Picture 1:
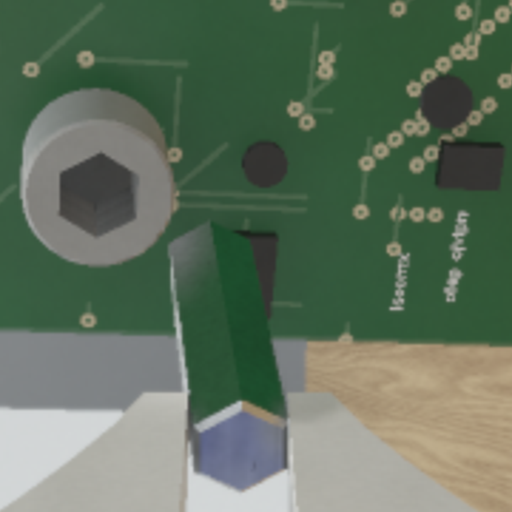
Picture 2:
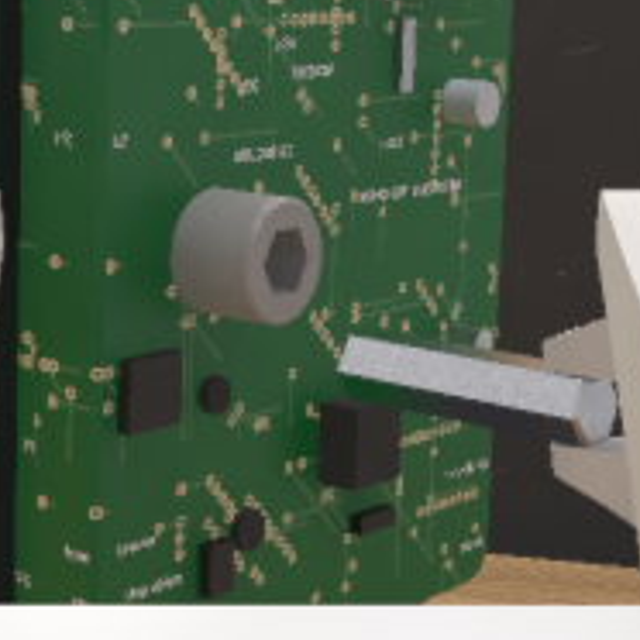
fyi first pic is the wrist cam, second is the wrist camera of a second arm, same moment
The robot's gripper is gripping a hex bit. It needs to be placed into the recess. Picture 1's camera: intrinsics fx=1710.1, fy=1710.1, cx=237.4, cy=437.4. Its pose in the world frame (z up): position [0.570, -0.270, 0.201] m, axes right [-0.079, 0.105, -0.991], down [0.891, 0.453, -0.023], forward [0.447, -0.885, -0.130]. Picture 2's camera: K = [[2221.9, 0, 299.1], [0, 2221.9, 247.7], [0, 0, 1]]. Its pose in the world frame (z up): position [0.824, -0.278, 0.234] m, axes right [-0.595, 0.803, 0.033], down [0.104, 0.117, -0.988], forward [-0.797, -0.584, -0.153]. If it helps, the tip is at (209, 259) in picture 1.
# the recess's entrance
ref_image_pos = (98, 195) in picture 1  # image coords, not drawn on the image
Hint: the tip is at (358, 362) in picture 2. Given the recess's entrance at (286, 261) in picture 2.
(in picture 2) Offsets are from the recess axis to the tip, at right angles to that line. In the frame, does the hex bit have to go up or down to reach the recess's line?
It has to go up in the frame.

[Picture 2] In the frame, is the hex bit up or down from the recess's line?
It's down from the line in the frame.
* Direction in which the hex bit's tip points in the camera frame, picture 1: [-0.09, -0.54, 0.84]
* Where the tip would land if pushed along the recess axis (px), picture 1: (198, 216)

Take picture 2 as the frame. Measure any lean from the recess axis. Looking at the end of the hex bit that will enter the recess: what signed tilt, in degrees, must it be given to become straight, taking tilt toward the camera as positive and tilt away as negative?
5°

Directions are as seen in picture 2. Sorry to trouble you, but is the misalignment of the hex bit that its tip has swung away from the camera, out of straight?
Yes
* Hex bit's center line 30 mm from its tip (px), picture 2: (582, 407)
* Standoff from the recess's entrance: 11.7 mm
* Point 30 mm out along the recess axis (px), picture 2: (512, 295)
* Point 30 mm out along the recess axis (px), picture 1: (111, 318)
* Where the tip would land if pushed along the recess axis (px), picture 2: (274, 347)
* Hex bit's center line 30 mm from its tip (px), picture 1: (239, 436)
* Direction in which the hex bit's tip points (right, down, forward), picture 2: [-0.74, -0.12, 0.66]

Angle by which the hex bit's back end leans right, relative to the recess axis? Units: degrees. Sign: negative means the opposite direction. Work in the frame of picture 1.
-2
